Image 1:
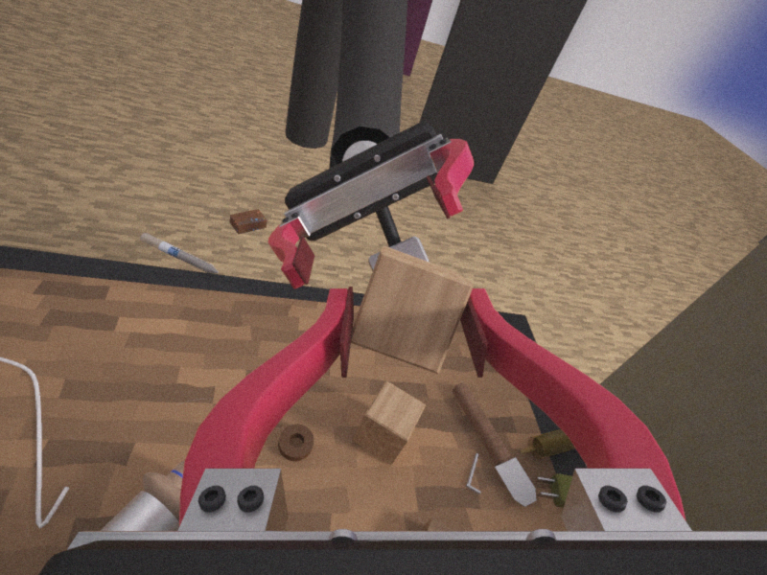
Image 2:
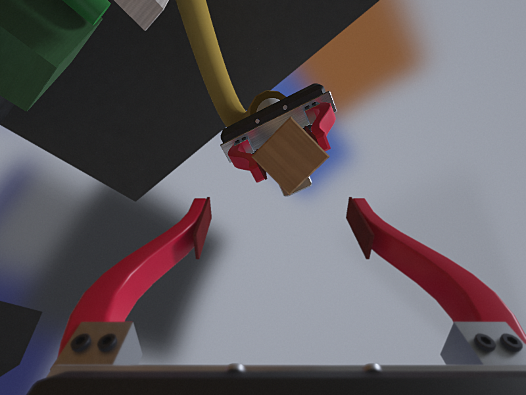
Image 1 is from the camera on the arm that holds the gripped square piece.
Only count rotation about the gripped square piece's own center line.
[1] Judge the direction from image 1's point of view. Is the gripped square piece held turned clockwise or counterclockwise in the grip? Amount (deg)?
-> clockwise, 20 deg

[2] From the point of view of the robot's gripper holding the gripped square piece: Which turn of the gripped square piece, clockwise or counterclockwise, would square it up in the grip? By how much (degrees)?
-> counterclockwise, 20 deg
